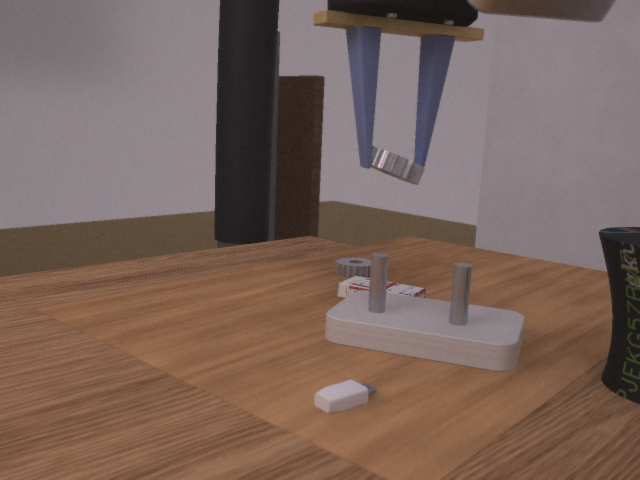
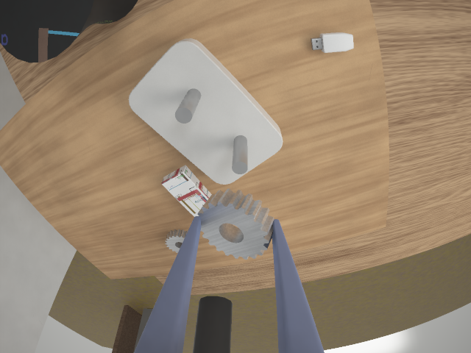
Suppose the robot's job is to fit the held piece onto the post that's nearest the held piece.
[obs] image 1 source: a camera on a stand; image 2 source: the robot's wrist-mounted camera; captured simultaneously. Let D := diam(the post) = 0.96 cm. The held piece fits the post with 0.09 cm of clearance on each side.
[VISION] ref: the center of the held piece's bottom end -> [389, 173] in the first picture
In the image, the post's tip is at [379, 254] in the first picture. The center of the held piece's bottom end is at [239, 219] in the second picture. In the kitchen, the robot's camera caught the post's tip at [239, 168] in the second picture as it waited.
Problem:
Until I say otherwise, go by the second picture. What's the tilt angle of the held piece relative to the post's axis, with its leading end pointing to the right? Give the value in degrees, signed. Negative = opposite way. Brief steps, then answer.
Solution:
Leading end at [239, 219]
10 mm back along its center line: [230, 234]
If it were straight, that would be at [238, 236]
The difference has a component of 8.2 px to the left
At about 2.36 px/mm, that's 8.2 / 2.36 = 3.5 mm
Its back end leans asin(3.5 / 10) = 20° that way, so its leading end points to the right
So: 20
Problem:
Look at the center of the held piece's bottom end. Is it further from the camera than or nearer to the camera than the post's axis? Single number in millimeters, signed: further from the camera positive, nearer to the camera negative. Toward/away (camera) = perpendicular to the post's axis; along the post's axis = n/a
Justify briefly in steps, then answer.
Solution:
The second picture: leading end at [239, 219], post at [239, 168]
The first picture: leading end at [389, 173], post at [379, 254]
Let g be the gap along the axis, d the offset away from the second picture's camera, and s the offset to the right in the second picture
s ≈ 0.5 mm
In the second picture it looks 23.1 mm out along the axis: 0.59 g + 0.81 d = 23.1
In the first picture it looks 44.1 mm out along the axis: 0.98 g + 0.18 d - 0.11 s = 44.1
Solving: g = 46.0 mm, d = -5.0 mm
So: -5.0
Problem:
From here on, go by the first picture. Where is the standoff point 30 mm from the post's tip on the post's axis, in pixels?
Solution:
[383, 201]
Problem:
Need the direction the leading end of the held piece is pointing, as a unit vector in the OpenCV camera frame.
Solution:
[-0.38, 0.92, 0.07]
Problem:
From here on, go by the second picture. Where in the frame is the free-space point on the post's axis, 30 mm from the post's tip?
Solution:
[238, 202]
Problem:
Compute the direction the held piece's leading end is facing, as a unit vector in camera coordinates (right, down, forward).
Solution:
[0.39, -0.52, 0.76]
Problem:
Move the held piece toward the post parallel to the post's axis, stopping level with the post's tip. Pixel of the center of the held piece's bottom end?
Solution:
[240, 161]
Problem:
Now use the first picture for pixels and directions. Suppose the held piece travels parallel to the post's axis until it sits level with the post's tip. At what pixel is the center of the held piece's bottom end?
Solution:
[383, 256]
